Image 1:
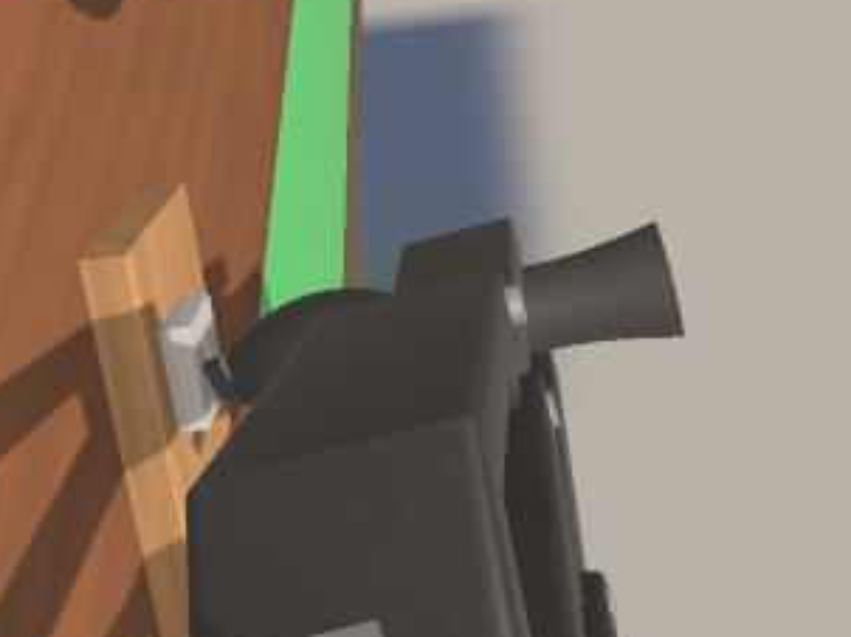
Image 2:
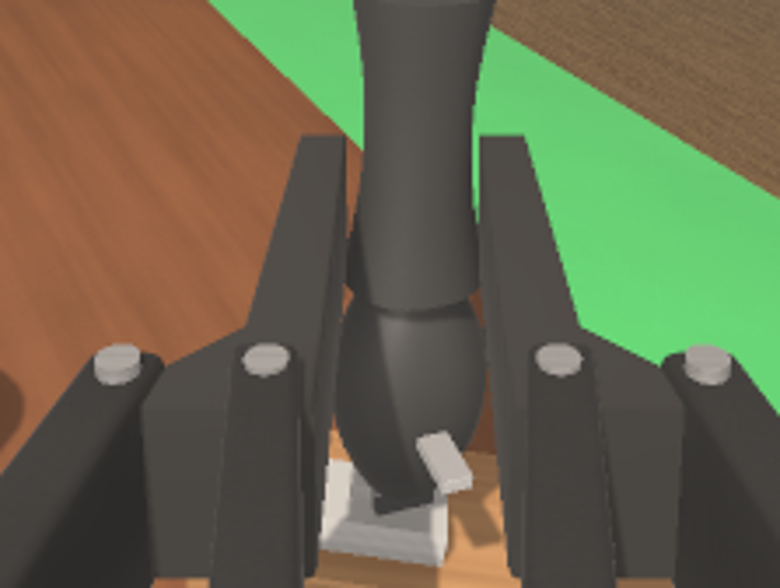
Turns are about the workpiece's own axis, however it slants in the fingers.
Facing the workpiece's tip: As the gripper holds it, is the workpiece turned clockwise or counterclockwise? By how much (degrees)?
21.0° clockwise
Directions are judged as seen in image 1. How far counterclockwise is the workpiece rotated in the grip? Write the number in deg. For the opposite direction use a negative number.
21.0
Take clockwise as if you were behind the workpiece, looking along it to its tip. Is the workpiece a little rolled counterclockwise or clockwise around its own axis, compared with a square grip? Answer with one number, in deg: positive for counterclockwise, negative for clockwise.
21.0
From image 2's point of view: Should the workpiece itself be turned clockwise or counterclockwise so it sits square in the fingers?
Clockwise
